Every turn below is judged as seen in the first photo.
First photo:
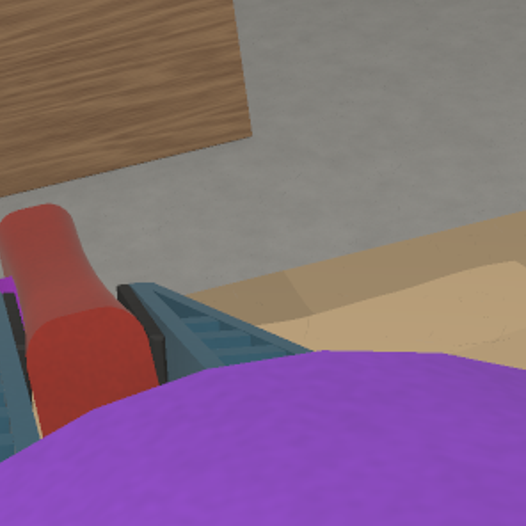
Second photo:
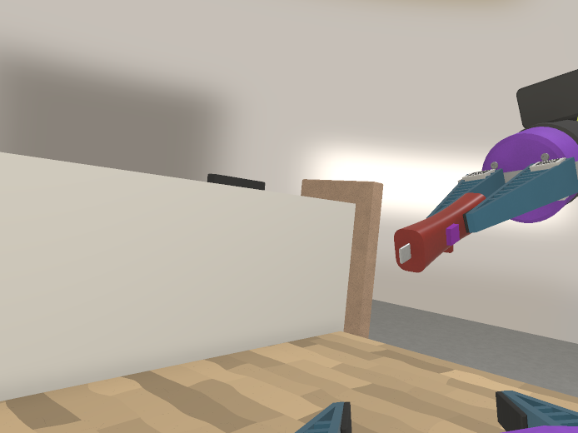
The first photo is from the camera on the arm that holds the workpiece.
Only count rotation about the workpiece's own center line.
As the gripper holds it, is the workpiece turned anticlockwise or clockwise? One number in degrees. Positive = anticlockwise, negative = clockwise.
10
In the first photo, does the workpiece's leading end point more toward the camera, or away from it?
Away
